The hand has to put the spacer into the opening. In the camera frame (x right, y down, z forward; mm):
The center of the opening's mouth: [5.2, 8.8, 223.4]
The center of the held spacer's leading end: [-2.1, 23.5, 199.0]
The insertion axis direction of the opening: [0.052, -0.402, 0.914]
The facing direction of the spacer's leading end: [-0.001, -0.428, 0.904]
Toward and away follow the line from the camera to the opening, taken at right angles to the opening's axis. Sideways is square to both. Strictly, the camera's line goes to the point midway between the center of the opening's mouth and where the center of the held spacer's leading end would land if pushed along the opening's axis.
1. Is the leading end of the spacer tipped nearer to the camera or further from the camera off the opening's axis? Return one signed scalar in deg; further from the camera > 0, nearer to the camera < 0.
-1

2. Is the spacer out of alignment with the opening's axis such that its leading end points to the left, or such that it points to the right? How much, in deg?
3° left

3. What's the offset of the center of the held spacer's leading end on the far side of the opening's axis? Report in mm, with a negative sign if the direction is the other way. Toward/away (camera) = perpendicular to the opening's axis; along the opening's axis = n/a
4.2

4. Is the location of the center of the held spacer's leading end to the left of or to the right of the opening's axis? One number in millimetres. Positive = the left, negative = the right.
5.6
